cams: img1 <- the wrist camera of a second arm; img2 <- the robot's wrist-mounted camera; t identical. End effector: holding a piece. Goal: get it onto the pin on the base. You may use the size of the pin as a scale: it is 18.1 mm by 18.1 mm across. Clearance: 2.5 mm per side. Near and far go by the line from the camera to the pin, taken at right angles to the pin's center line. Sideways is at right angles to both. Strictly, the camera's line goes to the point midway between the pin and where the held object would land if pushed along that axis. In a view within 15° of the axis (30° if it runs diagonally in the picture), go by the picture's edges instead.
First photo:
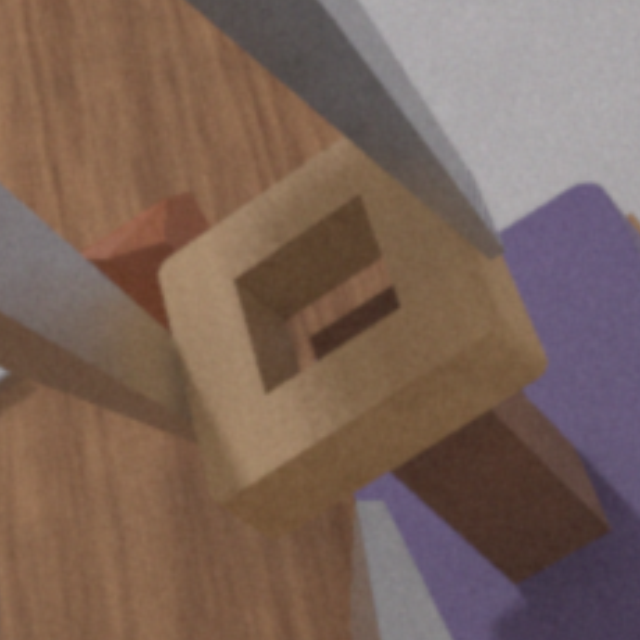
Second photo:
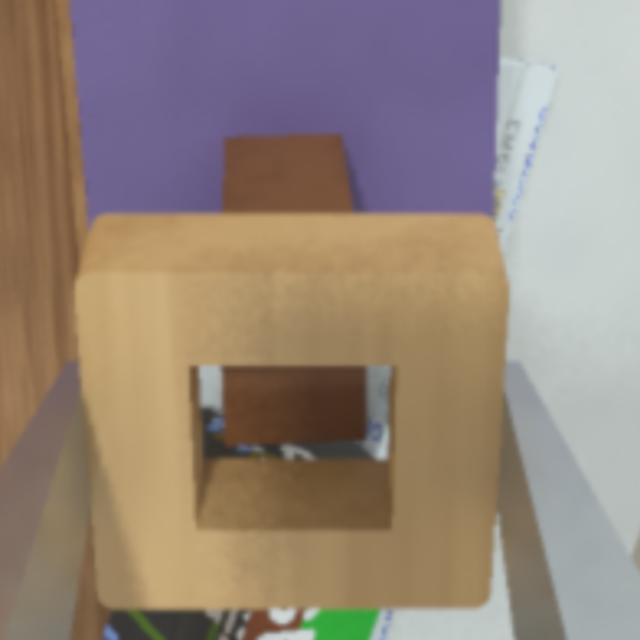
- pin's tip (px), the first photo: (373, 348)
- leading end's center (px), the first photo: (365, 336)
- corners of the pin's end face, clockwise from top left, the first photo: (309, 336), (409, 273), (442, 360), (337, 425)
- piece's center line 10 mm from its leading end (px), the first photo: (326, 303)
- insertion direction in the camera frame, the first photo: [0.57, 0.56, 0.60]
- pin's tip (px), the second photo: (295, 382)
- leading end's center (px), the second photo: (294, 381)
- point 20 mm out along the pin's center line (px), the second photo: (300, 483)
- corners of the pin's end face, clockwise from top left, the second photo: (218, 322), (367, 316), (368, 440), (224, 445)
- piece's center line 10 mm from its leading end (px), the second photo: (293, 432)
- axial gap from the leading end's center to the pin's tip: 1.7 mm
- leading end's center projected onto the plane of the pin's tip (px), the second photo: (294, 374)
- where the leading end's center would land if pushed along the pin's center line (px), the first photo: (371, 342)
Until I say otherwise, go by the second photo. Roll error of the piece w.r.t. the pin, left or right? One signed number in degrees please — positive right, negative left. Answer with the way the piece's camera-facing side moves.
1
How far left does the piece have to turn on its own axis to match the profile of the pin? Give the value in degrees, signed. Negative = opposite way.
1
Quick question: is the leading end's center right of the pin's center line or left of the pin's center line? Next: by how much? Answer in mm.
0.0 mm
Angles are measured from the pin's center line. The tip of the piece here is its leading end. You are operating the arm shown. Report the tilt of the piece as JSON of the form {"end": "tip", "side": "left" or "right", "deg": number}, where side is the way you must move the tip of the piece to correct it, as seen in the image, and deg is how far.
{"end": "tip", "side": "left", "deg": 3}
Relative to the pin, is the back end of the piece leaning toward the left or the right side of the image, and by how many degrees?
Toward the left side, 3 degrees
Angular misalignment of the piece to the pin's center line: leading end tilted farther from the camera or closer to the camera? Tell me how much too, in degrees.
closer, 1 degree
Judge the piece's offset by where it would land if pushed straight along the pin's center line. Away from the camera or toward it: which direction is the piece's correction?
Away from the camera.
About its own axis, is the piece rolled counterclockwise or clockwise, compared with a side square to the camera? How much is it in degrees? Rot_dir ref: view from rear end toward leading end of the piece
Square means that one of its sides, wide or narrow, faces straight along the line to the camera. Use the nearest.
counterclockwise, 1 degree
